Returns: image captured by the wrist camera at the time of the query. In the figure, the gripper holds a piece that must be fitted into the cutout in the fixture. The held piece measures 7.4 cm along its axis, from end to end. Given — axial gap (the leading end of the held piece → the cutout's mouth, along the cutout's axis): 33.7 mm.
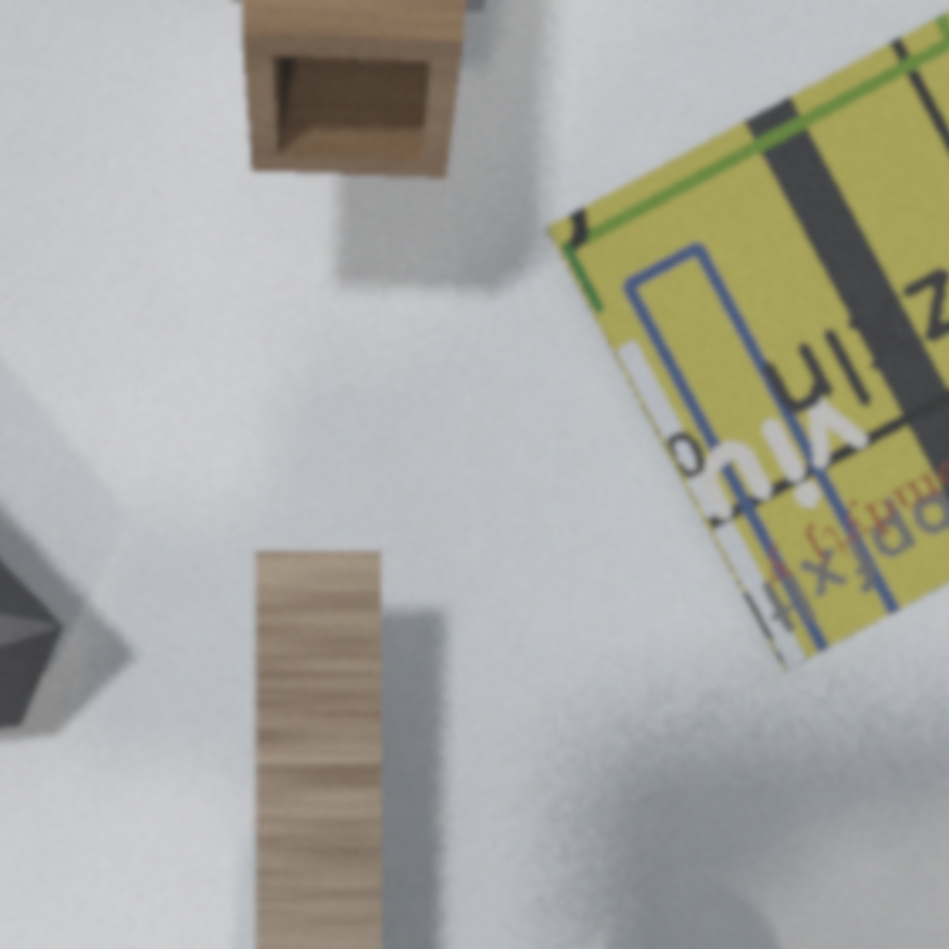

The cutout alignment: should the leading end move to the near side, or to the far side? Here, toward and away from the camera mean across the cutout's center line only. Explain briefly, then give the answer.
Leading end at (318, 569), cutout at (350, 110)
Gap along the axis ≈ 33.7 mm
Pushed straight in, it lands at (333, 202)
Its miss has a component of 92.0 px to the far side
Scale that way ≈ 7.2 px/mm
Offset = 92.0 / 7.2 = 12.8 mm
=> near side
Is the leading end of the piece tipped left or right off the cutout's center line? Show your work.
Leading end at (318, 569)
30 mm back along its center line: (318, 899)
If it were straight, that would be at (305, 897)
The difference has a component of 13.2 px right
At about 10.89 px/mm, that's 13.2 / 10.89 = 1.2 mm
Its rear end leans asin(1.2 / 30) = 2° that way, so its leading end points left
=> left
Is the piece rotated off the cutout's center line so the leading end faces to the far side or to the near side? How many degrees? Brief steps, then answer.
Leading end at (318, 569)
30 mm back along its center line: (318, 899)
If it were straight, that would be at (305, 897)
The difference has a component of 2.6 px to the far side
At about 1.73 px/mm, that's 2.6 / 1.73 = 1.5 mm
Its rear end leans asin(1.5 / 30) = 3° that way, so its leading end points to the near side
=> 3° to the near side
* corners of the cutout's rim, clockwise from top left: (272, 55), (431, 61), (421, 161), (277, 155)
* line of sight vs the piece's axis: 73°
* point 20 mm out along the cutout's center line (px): (340, 349)
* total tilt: 4°
